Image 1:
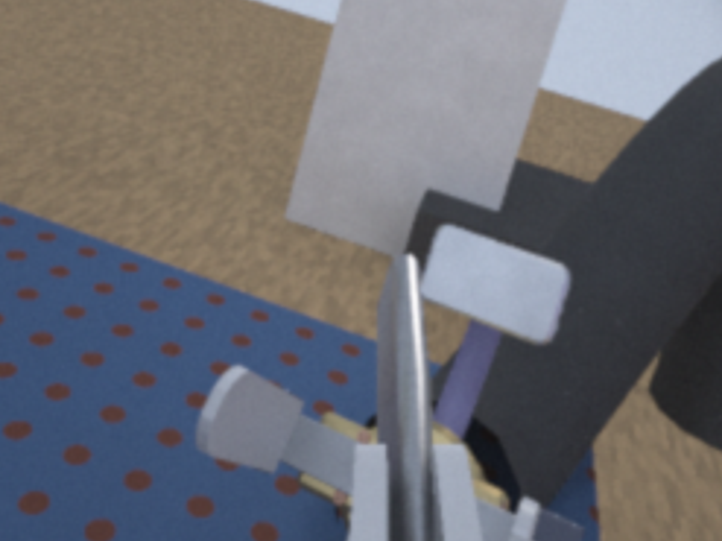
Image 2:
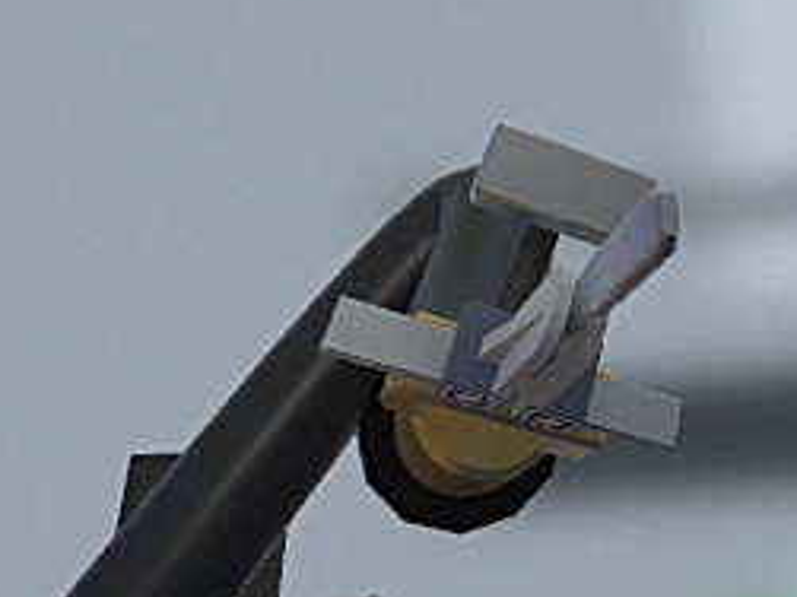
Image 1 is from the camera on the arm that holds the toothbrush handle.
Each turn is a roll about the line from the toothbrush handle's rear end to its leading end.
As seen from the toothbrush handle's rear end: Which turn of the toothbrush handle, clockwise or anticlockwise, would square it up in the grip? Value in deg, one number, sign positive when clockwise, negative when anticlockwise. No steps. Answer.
-15
